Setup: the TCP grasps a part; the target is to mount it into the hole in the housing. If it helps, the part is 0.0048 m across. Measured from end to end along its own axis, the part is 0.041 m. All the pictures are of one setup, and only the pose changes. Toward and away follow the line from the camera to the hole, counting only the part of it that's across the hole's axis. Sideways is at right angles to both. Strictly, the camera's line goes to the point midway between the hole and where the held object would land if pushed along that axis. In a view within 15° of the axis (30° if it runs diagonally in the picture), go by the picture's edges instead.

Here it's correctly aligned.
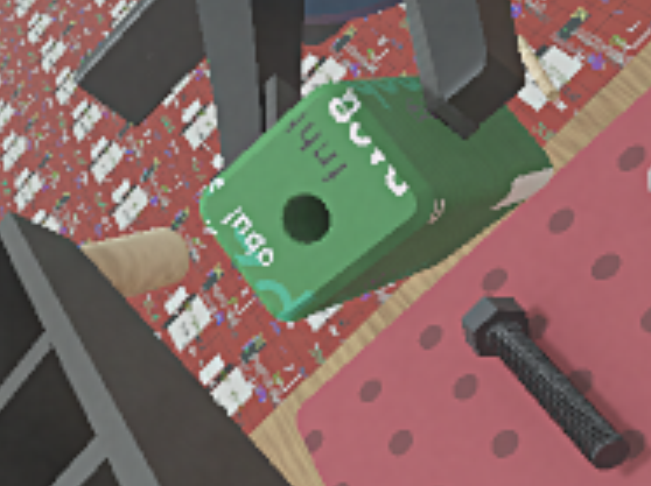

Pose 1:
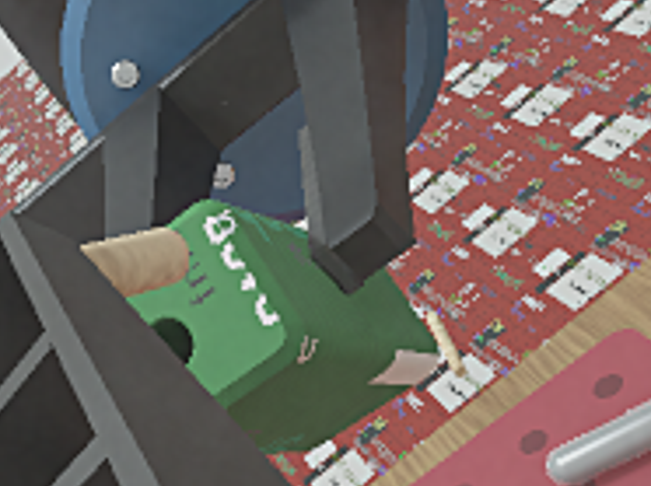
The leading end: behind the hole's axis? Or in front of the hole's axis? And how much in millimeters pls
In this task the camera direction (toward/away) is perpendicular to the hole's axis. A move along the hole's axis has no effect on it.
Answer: in front, 3.1 mm
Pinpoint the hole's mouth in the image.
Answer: [167, 345]
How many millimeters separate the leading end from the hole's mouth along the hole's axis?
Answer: 8.8 mm

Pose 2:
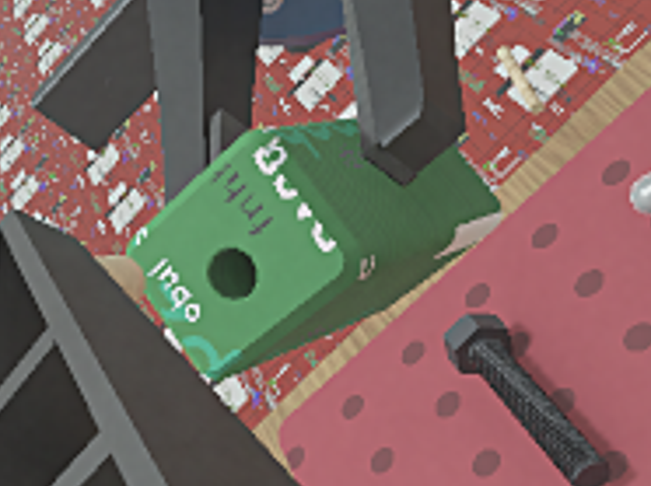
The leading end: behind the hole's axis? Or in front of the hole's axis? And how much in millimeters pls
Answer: behind, 1.3 mm
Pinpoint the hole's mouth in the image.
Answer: [232, 274]
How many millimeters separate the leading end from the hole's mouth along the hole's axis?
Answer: 16.5 mm

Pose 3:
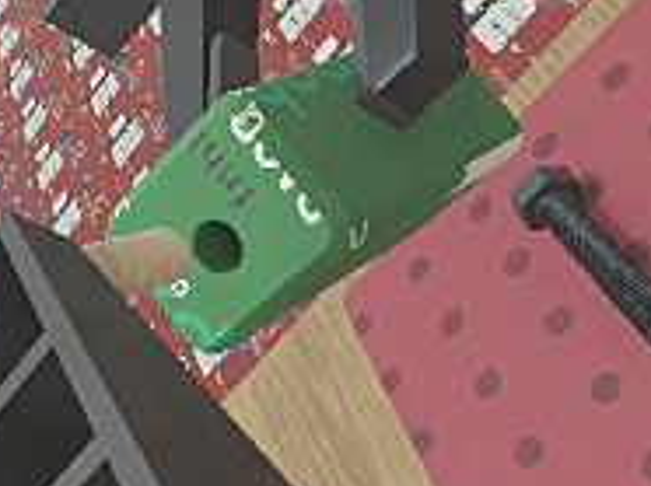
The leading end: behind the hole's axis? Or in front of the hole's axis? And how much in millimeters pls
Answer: in front, 1.3 mm
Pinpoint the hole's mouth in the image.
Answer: [217, 248]
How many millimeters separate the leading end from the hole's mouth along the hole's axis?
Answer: 9.0 mm
